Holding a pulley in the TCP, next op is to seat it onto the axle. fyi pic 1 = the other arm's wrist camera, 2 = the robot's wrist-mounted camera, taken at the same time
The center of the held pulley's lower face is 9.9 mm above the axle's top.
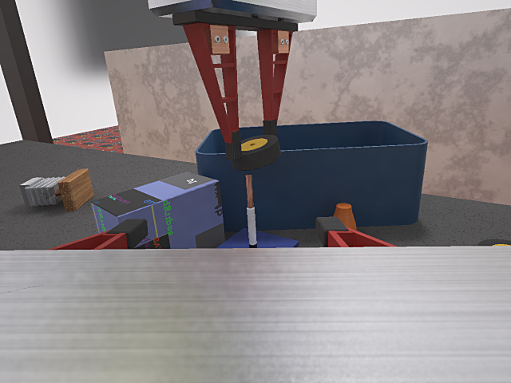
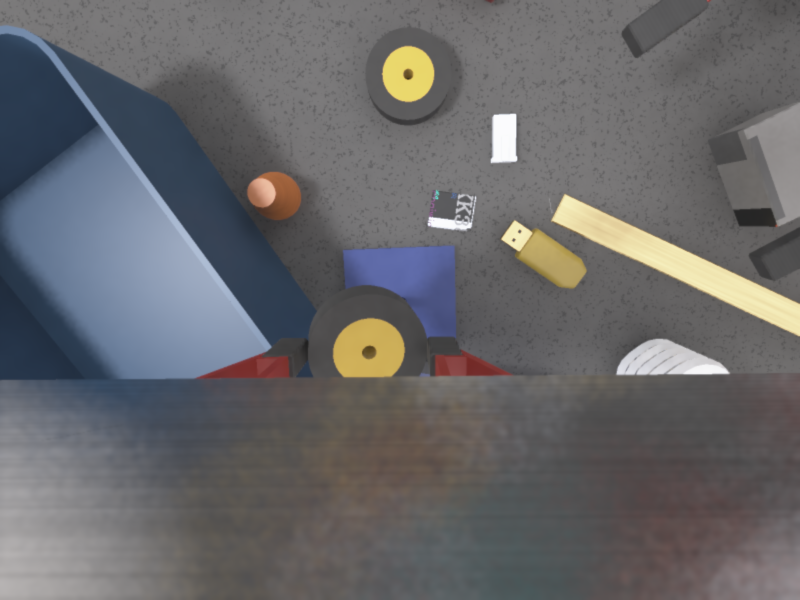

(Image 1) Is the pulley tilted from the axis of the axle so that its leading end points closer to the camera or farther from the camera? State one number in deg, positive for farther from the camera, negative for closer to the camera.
5.3
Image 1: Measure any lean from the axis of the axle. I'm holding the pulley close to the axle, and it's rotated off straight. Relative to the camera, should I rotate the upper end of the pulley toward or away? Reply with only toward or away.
away
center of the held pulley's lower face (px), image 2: (365, 338)
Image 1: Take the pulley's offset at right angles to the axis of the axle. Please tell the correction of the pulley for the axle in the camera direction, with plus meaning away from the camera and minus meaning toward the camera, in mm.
-10 mm
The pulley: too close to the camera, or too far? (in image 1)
Too far
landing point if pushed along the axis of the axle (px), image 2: (367, 332)
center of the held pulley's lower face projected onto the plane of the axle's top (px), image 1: (257, 171)
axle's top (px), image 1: (248, 175)
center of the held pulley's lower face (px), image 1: (256, 159)
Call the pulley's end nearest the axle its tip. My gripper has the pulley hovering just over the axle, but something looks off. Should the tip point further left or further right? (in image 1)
Further left.
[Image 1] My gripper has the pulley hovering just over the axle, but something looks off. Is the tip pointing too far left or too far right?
Too far right.
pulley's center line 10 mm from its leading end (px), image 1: (253, 148)
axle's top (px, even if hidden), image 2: (398, 332)
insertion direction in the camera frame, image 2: [0.01, -0.18, 0.98]
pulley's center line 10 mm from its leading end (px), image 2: (368, 348)
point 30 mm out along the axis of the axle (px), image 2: (397, 354)
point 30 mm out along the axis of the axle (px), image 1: (246, 138)
